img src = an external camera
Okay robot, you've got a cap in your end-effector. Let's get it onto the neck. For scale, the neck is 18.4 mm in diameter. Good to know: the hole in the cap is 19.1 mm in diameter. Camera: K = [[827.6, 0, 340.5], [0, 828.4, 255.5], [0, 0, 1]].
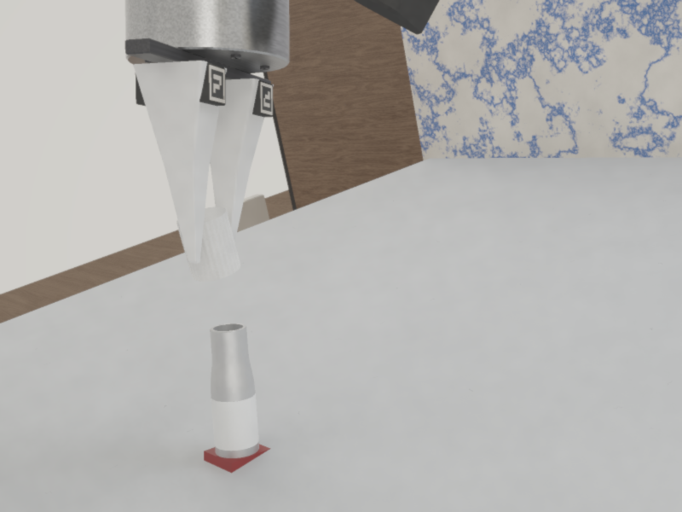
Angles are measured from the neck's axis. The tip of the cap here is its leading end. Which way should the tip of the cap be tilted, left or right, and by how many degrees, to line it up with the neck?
Left, 10 degrees
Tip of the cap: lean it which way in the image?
Left
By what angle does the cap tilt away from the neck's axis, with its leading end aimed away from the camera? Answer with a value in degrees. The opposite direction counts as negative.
11
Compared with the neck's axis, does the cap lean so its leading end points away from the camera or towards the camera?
away
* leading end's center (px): (216, 271)
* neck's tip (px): (228, 327)
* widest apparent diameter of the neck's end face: 37 px
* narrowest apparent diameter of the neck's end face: 8 px
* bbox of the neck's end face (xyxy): [209, 323, 246, 332]
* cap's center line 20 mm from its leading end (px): (206, 233)
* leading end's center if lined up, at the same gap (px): (223, 270)
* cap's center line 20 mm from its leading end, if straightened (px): (213, 230)
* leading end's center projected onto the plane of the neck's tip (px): (220, 327)
